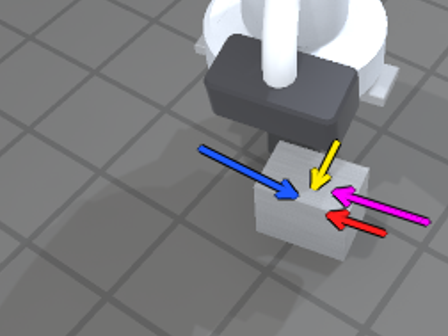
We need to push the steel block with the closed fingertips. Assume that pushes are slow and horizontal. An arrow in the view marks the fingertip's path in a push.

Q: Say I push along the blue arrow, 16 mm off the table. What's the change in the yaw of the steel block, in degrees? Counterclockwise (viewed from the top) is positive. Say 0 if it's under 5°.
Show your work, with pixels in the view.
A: The push goes from [201, 148] to [294, 195].
In the view, it goes mostly right.
The center of mass is at [311, 200].
The push's line passes through the center of mass.
Pushing right, through the center of mass, slides it with almost no turn.
Answer: 0
